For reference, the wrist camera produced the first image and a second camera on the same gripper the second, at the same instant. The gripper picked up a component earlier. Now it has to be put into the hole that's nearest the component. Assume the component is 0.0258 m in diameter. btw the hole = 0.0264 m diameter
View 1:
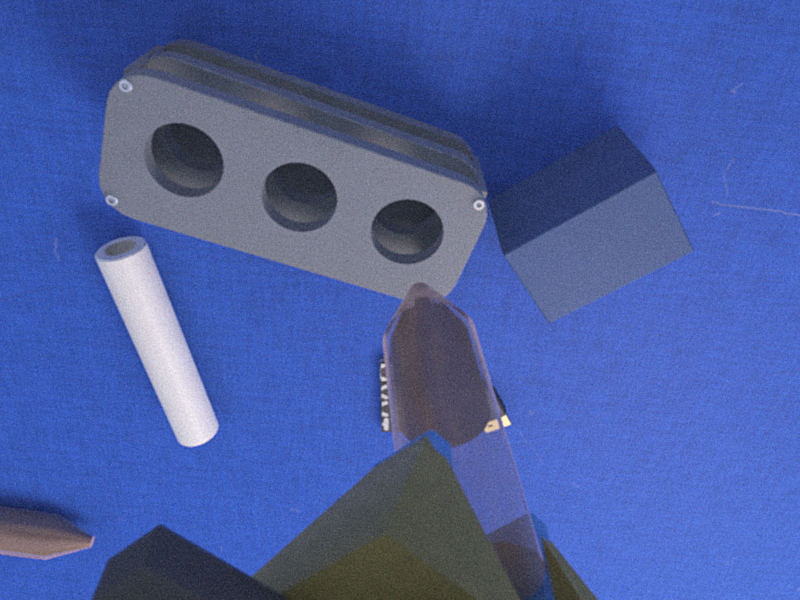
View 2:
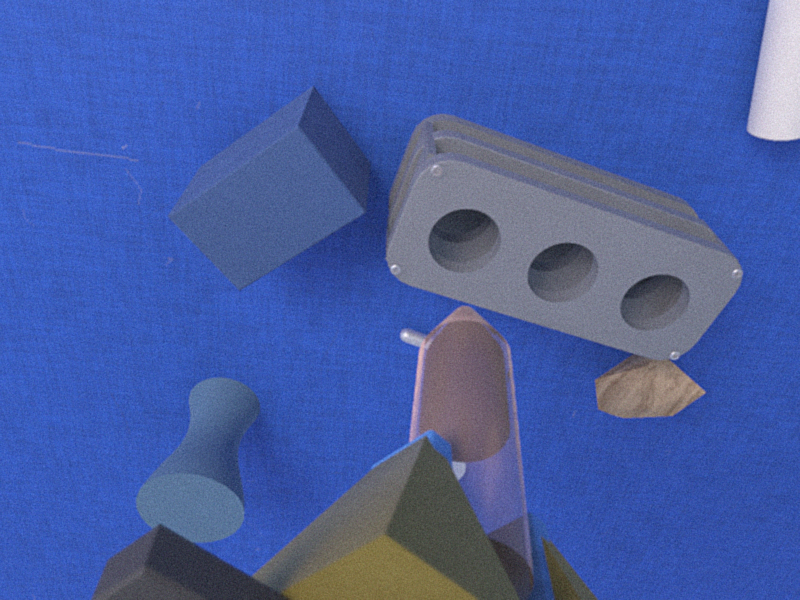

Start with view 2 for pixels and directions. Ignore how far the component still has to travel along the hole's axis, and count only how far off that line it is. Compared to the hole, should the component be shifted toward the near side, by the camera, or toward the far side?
Toward the near side, 2 mm.
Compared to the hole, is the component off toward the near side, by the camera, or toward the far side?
Toward the far side, 2 mm.
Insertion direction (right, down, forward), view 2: [0.00, -0.56, 0.83]
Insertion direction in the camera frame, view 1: [0.00, -0.56, 0.83]
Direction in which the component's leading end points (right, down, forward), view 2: [0.09, -0.51, 0.85]
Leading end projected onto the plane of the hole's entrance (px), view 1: [416, 226]
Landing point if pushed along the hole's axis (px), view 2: [454, 247]
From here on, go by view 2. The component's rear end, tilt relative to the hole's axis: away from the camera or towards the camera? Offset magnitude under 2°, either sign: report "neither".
Towards
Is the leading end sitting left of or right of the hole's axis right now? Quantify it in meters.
Left, 0.004 m
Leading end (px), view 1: [419, 290]
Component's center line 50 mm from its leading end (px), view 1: [444, 412]
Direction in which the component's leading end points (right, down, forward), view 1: [-0.09, -0.60, 0.80]
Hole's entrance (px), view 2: [464, 241]
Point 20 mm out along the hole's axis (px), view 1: [407, 261]
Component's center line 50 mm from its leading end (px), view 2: [464, 423]
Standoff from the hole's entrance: 0.042 m
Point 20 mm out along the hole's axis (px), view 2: [469, 270]
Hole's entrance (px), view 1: [407, 232]
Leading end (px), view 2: [464, 314]
